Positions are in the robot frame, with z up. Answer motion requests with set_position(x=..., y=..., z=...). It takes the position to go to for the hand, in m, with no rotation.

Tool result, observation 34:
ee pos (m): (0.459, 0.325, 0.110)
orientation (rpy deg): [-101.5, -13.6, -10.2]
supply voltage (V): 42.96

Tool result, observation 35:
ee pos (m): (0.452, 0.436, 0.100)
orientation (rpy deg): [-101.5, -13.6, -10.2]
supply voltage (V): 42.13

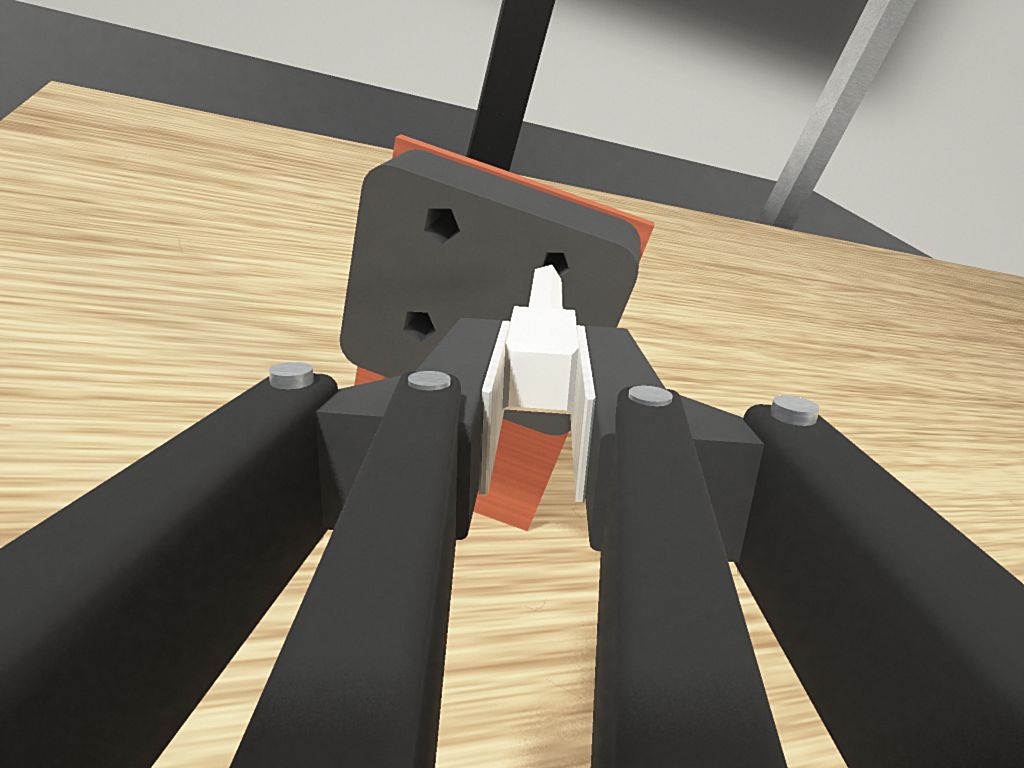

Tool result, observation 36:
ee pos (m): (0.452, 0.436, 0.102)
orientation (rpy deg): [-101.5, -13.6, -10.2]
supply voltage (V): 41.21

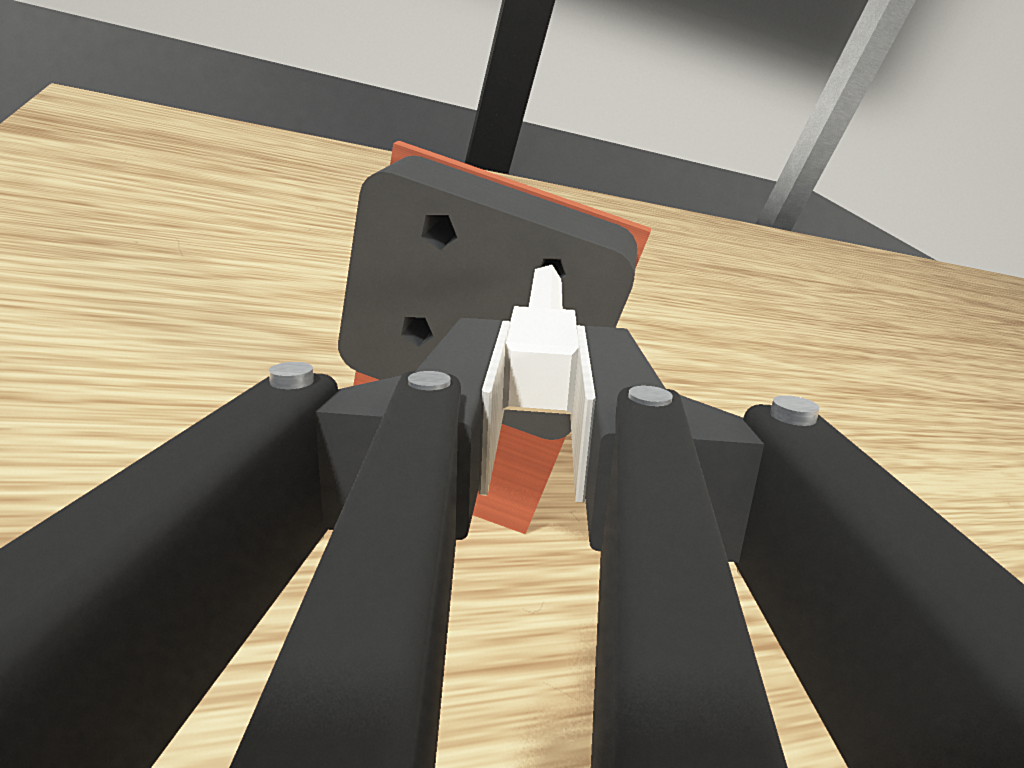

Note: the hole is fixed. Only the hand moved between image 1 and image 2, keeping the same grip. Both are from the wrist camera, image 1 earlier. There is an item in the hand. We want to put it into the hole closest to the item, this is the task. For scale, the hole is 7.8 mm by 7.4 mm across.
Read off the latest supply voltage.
41.21 V

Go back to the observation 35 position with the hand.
set_position(x=0.452, y=0.436, z=0.100)
